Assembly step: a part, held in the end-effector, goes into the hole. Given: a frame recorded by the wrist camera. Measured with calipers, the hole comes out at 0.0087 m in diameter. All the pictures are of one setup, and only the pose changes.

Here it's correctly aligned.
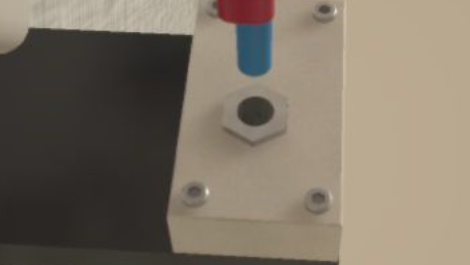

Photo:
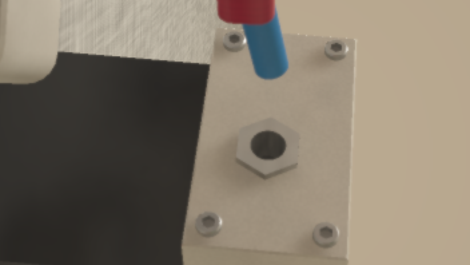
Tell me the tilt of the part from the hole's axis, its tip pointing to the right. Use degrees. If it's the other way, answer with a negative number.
11.8
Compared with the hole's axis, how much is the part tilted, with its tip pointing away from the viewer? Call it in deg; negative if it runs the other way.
-3.0
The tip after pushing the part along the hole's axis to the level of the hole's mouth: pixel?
[267, 146]

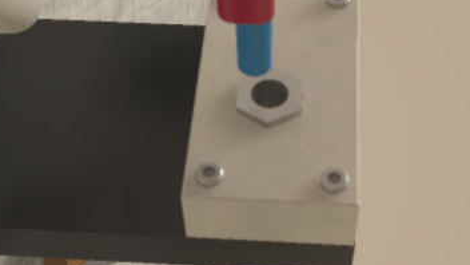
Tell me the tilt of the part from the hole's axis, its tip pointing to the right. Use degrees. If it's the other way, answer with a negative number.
-0.1
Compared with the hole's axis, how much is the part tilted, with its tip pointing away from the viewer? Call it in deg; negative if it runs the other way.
2.2
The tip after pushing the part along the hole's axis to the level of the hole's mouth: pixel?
[255, 102]

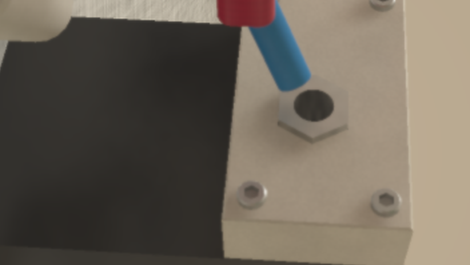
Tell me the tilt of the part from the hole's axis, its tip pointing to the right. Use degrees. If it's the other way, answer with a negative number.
25.7
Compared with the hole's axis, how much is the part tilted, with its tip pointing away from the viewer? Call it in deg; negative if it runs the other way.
-20.7
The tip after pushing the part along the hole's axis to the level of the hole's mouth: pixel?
[293, 104]

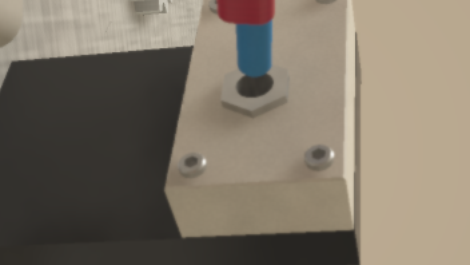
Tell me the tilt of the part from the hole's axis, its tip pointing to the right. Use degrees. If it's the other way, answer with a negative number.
-7.7
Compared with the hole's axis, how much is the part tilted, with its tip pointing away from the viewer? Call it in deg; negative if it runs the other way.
11.2
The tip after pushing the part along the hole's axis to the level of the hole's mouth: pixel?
[261, 93]

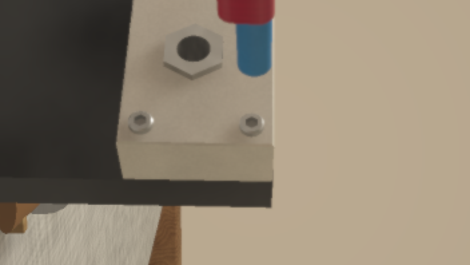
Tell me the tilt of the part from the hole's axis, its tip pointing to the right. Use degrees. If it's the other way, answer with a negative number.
1.6
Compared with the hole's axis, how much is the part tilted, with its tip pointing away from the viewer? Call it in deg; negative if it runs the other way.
-1.0
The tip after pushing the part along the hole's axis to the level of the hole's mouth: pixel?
[252, 132]

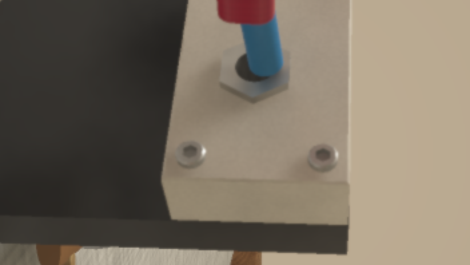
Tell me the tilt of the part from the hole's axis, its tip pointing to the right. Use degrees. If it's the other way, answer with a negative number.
4.2
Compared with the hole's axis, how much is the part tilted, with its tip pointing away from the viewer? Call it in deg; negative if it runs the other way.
-0.4
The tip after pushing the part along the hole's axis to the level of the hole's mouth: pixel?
[266, 66]

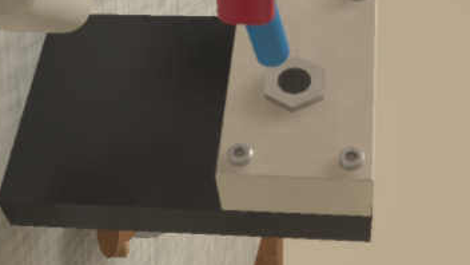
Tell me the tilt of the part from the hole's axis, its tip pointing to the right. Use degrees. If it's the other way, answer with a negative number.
7.7
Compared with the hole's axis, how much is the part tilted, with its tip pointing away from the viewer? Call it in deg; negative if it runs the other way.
5.9
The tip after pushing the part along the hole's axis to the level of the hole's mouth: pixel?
[279, 135]
